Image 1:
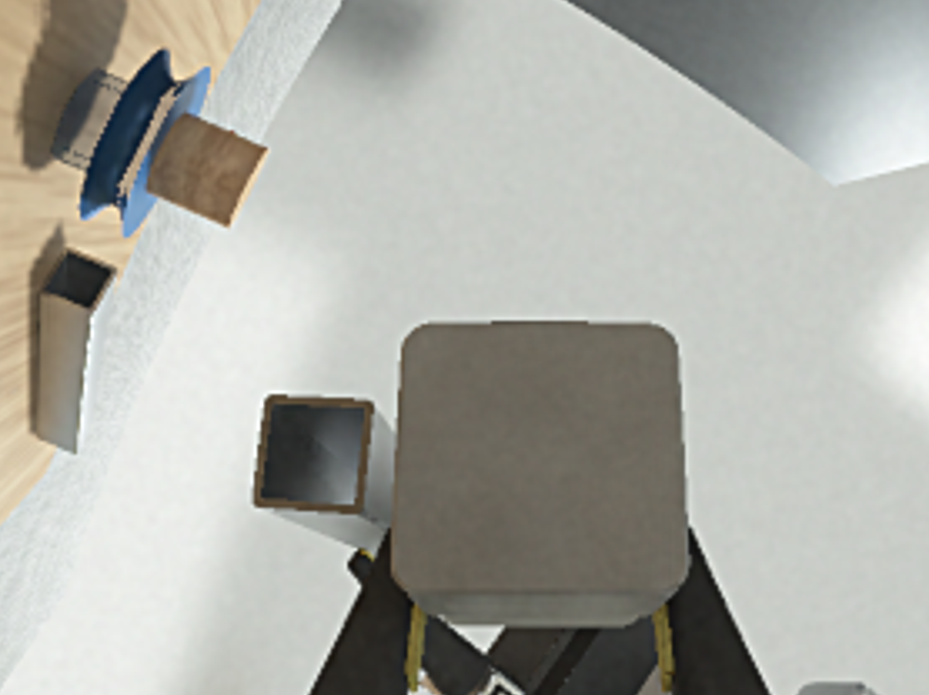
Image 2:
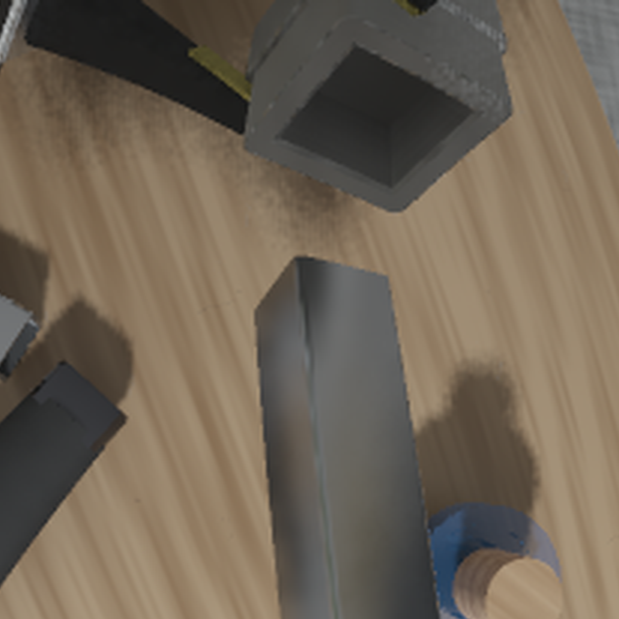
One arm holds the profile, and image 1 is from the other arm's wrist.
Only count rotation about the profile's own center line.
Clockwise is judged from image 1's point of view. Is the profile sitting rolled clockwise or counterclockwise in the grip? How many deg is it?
counterclockwise, 31°
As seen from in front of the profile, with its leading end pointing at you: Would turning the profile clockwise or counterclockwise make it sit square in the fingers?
clockwise
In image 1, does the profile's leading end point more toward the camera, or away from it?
toward
